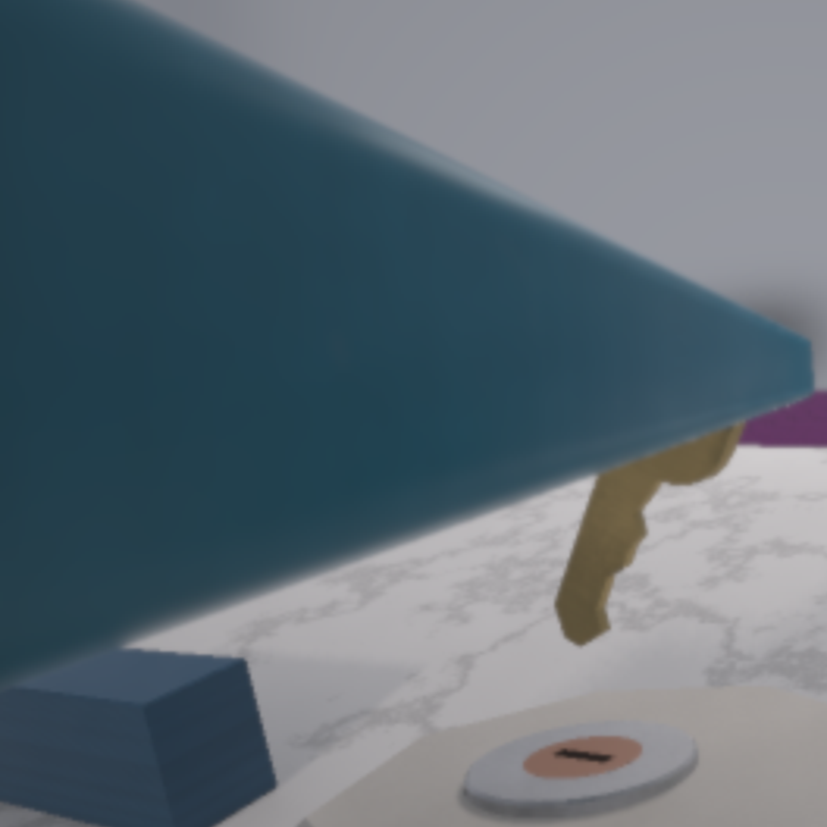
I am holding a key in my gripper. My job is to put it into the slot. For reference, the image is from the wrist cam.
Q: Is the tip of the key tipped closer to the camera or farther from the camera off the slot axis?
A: farther
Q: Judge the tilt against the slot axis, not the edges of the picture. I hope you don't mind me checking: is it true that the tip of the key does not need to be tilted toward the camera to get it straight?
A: No
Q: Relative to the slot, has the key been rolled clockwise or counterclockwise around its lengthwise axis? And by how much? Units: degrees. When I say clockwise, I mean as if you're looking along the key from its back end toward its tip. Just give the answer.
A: 5.9° counterclockwise
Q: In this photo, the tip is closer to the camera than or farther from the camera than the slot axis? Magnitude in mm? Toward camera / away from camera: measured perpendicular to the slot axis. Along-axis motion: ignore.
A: 1 mm closer
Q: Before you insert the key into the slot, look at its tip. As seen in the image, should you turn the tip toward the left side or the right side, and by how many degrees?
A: The right side, 19.8 degrees
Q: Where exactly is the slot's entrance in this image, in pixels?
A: [583, 756]
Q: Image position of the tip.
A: [577, 640]
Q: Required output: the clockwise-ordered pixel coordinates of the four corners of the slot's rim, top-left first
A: [551, 755], [563, 749], [616, 757], [604, 763]
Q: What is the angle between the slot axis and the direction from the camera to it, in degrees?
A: 71.9
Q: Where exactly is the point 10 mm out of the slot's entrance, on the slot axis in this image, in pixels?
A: [578, 671]
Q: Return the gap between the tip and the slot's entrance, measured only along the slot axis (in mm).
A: 14
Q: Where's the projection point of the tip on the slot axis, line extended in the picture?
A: [576, 638]
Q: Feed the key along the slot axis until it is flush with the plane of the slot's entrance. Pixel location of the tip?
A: [584, 758]
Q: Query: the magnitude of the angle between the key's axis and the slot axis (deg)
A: 27.8
